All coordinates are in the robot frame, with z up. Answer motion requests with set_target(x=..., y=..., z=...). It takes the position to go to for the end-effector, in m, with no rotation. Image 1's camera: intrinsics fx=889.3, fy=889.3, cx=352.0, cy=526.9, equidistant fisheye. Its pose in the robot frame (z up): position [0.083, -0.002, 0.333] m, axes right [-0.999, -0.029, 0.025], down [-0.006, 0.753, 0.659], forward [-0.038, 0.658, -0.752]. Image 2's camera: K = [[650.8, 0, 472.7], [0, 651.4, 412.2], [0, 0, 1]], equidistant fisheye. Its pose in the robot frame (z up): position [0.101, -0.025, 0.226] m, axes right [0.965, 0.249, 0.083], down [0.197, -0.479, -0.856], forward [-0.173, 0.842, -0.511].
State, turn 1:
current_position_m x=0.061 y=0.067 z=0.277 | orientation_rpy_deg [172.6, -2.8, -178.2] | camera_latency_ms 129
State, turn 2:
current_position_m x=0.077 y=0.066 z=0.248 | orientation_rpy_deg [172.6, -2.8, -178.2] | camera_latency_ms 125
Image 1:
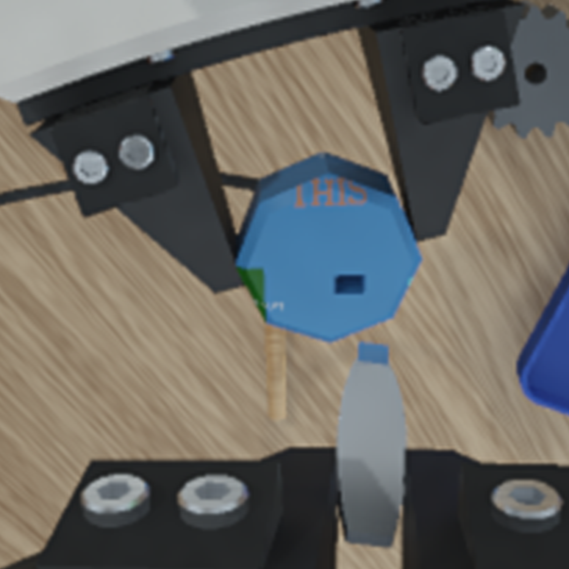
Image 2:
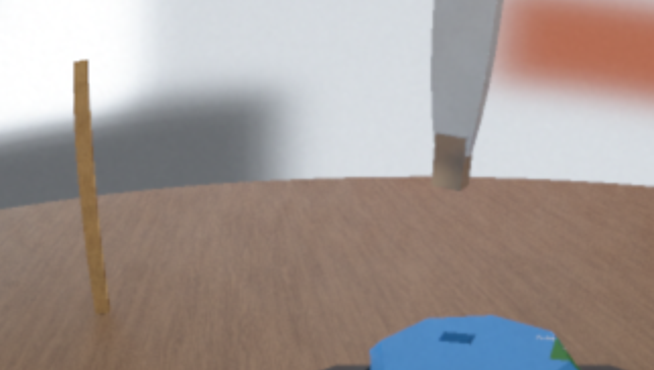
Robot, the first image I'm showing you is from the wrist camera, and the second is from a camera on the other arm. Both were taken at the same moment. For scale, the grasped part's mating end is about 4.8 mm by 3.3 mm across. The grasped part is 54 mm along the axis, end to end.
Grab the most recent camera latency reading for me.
125 ms
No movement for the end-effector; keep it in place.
set_target(x=0.077, y=0.066, z=0.248)
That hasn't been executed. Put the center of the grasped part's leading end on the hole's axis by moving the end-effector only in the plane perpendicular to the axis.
set_target(x=0.078, y=0.066, z=0.248)
